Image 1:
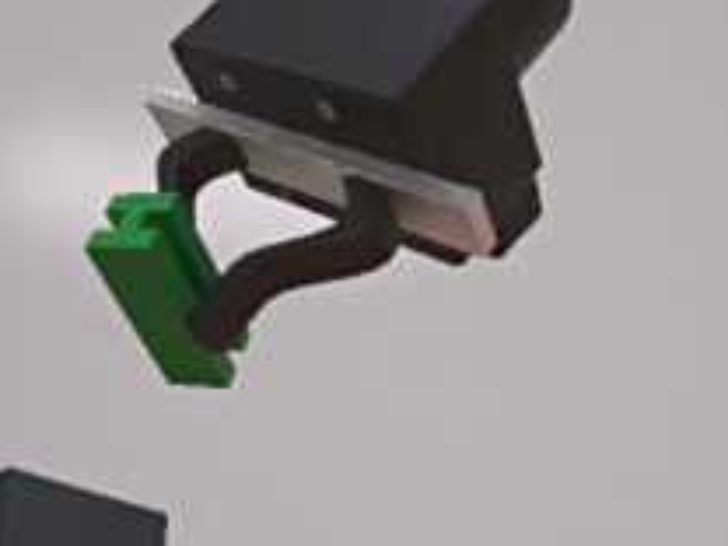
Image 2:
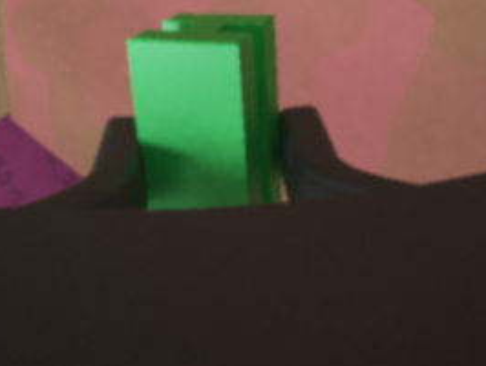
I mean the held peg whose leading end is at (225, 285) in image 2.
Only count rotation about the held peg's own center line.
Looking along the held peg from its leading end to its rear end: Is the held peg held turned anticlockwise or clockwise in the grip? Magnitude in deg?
anticlockwise, 24 degrees

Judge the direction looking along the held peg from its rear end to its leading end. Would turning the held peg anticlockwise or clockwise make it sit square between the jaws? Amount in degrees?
anticlockwise, 24 degrees
